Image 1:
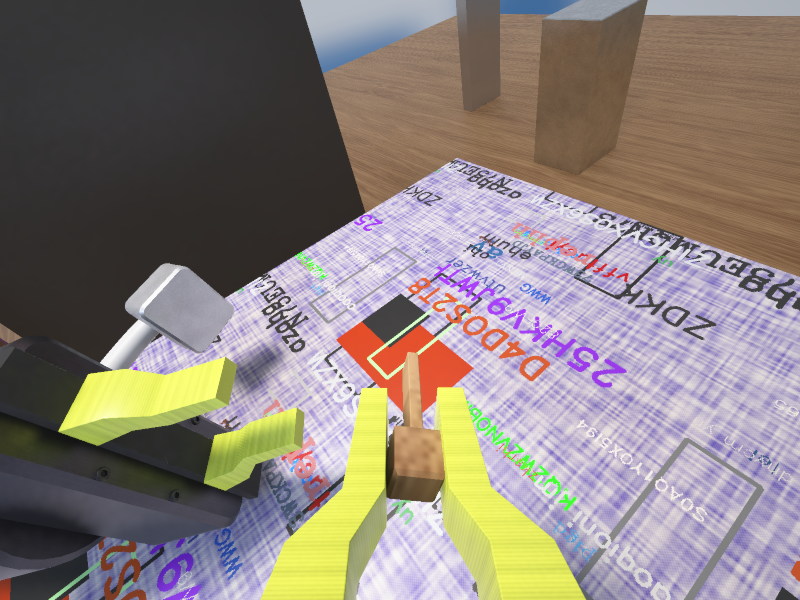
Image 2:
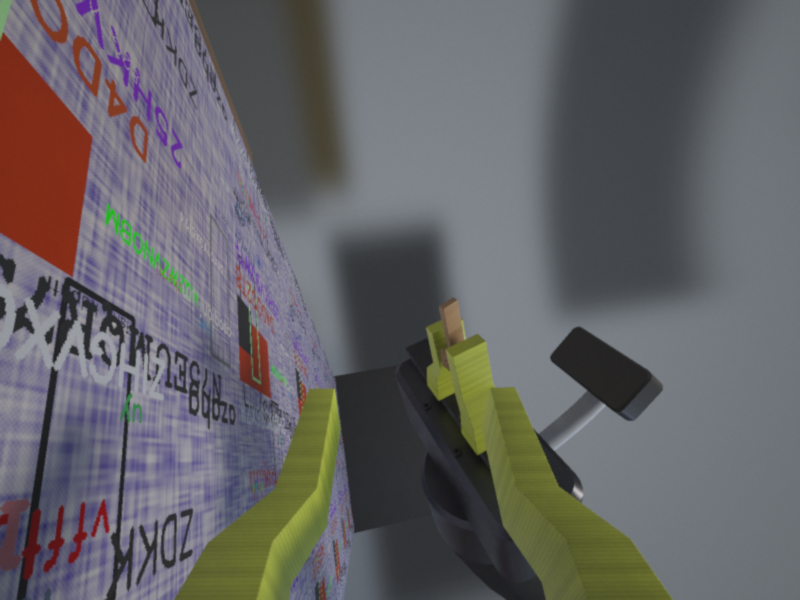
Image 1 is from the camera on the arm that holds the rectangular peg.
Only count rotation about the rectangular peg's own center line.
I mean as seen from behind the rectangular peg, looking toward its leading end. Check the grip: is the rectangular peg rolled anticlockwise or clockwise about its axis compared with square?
clockwise
